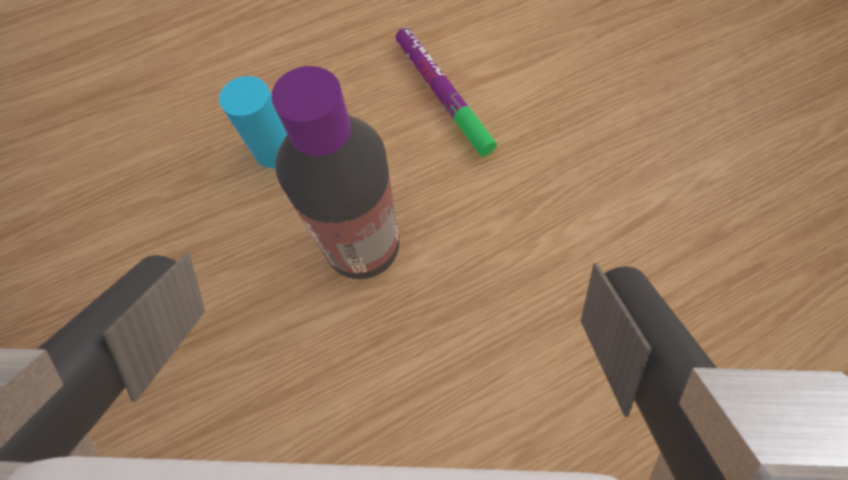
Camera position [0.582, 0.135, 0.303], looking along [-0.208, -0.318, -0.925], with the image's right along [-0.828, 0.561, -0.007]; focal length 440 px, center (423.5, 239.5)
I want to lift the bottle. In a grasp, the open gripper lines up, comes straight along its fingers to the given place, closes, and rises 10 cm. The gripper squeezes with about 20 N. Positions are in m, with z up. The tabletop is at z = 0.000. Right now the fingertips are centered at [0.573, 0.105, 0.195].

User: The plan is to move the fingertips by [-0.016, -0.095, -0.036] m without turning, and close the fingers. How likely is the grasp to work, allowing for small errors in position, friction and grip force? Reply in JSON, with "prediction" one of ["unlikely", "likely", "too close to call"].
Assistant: {"prediction": "too close to call"}

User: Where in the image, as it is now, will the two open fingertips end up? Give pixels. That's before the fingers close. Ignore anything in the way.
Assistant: [184, 102] and [425, 106]
